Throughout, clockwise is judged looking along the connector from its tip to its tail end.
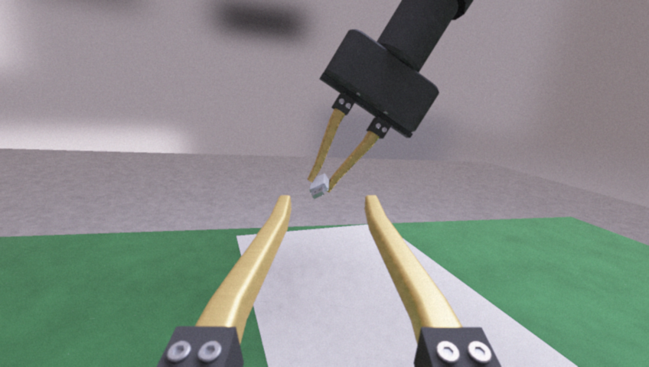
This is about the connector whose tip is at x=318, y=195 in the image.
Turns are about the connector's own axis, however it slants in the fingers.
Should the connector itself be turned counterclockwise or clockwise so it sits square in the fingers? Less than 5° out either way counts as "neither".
Counterclockwise
